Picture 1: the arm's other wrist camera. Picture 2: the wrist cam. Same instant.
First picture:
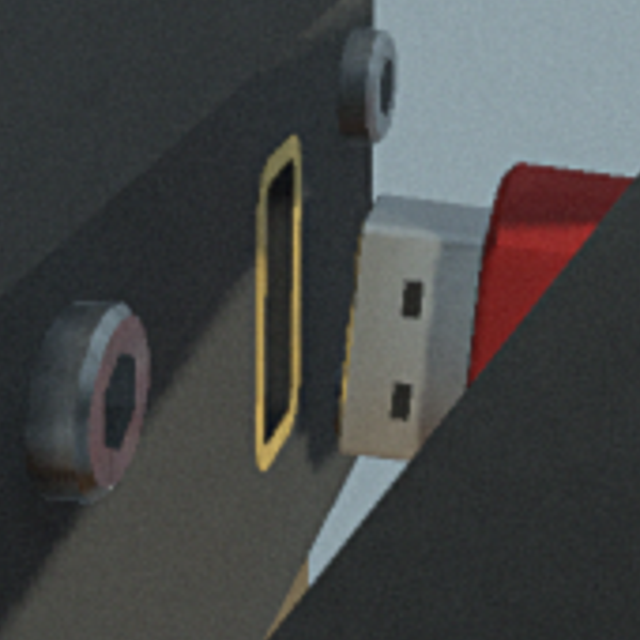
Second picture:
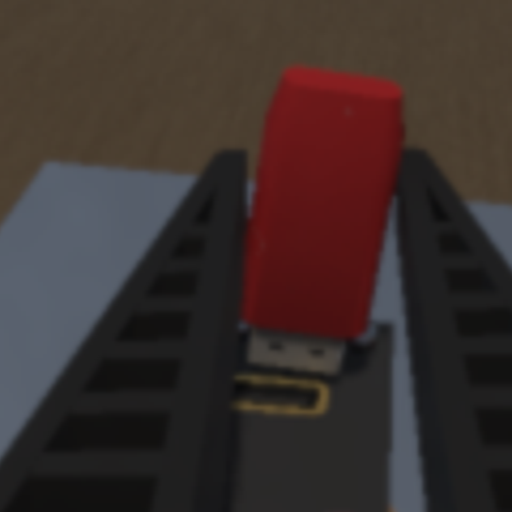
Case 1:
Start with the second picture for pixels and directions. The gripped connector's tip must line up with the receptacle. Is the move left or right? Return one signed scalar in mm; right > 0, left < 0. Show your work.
Tip at (293, 359), receptacle at (270, 394)
Gap along the axis ≈ 2.9 mm
Pushed straight in, it lands at (292, 378)
Its miss has a component of 20.7 px right
Scale that way ≈ 7.42 px/mm
Offset = 20.7 / 7.42 = 2.8 mm
Answer: -2.8

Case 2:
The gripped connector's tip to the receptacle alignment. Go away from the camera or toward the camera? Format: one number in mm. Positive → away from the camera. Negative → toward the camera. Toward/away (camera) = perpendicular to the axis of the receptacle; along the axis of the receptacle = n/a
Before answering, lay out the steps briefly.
The second picture: tip at (293, 359), receptacle at (270, 394)
The first picture: tip at (357, 321), receptacle at (278, 299)
Let g be the gap along the axis, d the offset away from the second picture's camera, and s the offset to the right in the second picture
s ≈ 2.8 mm
In the second picture it looks 4.5 mm out along the axis: 0.82 g + 0.57 d - 0.01 s = 4.5
In the first picture it looks 4.0 mm out along the axis: 0.97 g + 0.22 d + 0.11 s = 4.0
Solving: g = 3.0 mm, d = 3.7 mm
Answer: -3.7

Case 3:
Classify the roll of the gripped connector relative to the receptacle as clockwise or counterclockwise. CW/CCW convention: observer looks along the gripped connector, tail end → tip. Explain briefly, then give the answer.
Across its tip, its midline runs from (248, 353) to (338, 365)
Matched to the receptacle, that would run from (248, 351) to (338, 367)
So it's rolled about 4° counterclockwise
Answer: counterclockwise

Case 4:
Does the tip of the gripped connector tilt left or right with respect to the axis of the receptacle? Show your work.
Tip at (293, 359)
30 mm back along its center line: (329, 158)
If it were straight, that would be at (306, 155)
The difference has a component of 23.2 px right
At about 7.68 px/mm, that's 23.2 / 7.68 = 3.0 mm
Its tail end leans asin(3.0 / 30) = 6° that way, so its tip points left
Answer: left
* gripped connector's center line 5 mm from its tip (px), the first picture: (455, 334)
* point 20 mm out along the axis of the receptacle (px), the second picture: (278, 259)
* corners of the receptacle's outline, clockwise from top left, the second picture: (224, 378), (320, 387), (317, 410), (219, 401)
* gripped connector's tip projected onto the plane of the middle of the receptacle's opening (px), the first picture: (299, 319)
